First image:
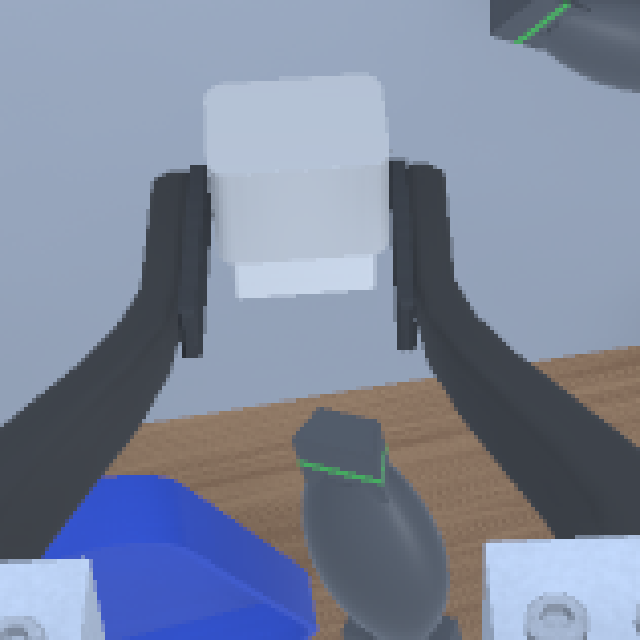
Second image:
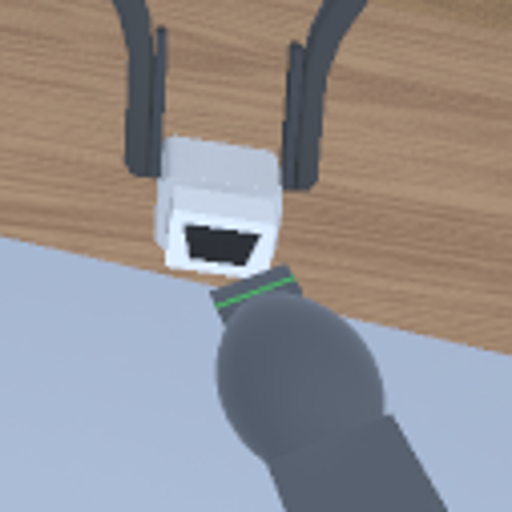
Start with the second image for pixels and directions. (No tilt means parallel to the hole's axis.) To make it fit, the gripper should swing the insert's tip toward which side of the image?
Right
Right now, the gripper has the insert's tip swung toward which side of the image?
Left
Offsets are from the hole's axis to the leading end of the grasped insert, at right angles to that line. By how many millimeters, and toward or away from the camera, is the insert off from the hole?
6 mm toward the camera.
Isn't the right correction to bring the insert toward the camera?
No
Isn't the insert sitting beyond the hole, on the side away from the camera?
No
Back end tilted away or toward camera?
toward
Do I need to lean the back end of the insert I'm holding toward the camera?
No.
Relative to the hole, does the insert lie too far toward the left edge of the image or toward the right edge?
It lies too far toward the right edge.
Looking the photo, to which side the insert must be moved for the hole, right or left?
Left
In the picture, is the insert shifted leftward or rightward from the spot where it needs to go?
It's shifted rightward.
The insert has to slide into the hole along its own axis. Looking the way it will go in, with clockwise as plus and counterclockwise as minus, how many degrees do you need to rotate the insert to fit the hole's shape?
+26°
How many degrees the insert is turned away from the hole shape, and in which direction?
26° counterclockwise
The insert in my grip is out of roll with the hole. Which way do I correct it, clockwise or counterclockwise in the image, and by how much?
Clockwise, by 26°.
